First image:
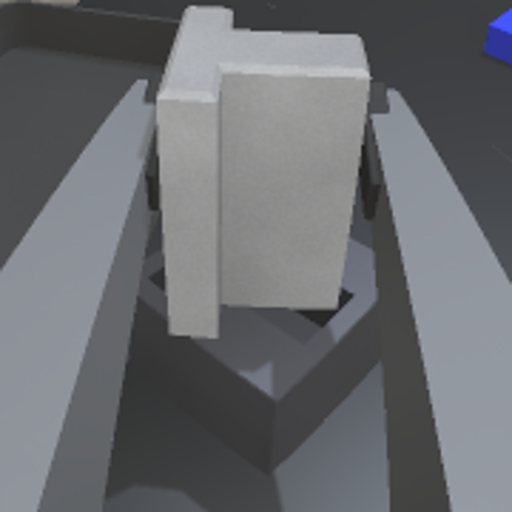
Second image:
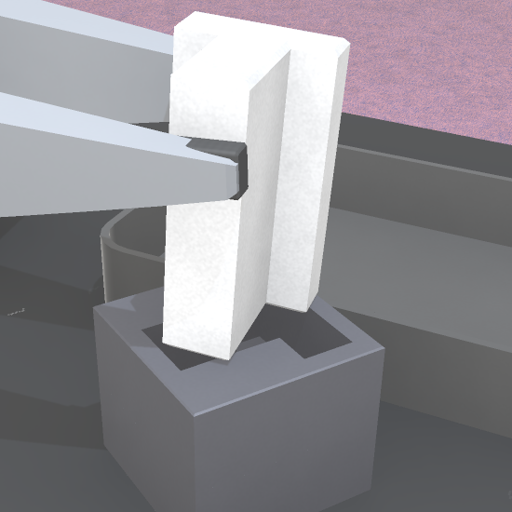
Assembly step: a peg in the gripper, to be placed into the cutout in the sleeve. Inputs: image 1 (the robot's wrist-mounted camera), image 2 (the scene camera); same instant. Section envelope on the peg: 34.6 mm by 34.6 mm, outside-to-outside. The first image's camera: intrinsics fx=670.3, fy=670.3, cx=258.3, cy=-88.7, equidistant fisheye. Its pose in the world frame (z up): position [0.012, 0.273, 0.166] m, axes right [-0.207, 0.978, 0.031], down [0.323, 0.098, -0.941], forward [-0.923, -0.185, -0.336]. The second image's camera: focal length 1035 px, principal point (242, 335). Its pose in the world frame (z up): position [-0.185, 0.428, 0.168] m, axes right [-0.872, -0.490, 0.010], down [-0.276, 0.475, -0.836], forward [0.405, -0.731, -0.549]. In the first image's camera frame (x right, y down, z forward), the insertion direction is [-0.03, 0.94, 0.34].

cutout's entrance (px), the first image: (264, 277)
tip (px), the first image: (257, 285)
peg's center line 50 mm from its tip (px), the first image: (266, 104)
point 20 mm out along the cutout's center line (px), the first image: (267, 219)
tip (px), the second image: (223, 315)
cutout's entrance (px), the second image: (234, 325)
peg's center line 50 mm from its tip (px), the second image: (237, 106)
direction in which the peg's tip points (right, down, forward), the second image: [-0.07, 0.82, 0.57]
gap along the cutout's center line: 0.0011 m
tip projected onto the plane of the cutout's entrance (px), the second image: (223, 319)
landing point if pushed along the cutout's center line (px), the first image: (257, 288)

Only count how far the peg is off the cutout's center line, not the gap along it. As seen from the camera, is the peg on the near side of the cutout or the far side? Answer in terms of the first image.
near

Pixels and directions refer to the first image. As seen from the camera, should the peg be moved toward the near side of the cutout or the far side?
far

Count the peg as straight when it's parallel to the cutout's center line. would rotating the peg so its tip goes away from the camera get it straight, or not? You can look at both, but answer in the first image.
yes

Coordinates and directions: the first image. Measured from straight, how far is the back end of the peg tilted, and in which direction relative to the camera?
4°, away from the camera

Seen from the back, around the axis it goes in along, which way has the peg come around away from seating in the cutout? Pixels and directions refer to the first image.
Counterclockwise

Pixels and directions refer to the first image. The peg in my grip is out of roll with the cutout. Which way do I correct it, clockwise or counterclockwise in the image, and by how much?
Clockwise, by 39°.

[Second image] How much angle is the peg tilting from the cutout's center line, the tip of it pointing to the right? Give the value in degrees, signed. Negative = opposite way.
-3

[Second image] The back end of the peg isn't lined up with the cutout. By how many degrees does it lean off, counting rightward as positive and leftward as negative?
+3°

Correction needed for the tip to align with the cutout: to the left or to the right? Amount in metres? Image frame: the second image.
right, 0.0026 m

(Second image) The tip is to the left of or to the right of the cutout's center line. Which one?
left

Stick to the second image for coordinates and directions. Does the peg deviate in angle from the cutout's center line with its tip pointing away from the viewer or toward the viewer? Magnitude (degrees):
away, 1°

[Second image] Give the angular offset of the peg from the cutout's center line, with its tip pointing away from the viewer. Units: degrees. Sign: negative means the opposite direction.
+1
